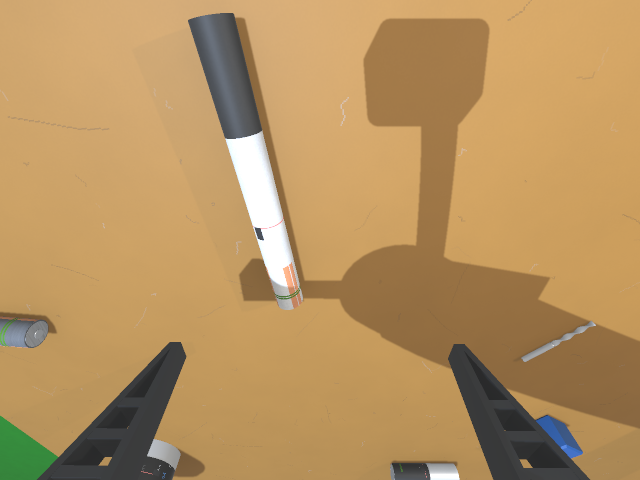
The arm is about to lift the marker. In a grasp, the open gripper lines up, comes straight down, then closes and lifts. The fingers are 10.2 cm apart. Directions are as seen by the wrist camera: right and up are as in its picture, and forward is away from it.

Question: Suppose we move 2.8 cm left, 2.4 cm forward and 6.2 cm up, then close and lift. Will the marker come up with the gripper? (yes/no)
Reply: no

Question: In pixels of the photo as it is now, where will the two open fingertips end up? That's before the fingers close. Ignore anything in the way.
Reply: [146, 196] and [366, 198]
